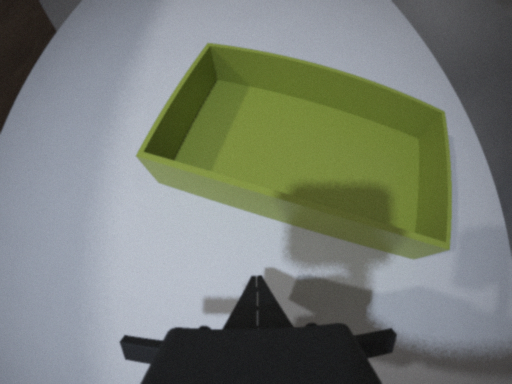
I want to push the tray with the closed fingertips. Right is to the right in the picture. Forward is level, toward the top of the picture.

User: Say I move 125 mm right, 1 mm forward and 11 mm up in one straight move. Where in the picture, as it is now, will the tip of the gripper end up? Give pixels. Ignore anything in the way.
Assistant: (455, 268)

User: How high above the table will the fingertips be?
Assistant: 38 mm

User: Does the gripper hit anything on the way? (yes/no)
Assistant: no

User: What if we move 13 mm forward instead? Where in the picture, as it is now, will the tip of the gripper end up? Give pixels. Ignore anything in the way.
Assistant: (256, 265)
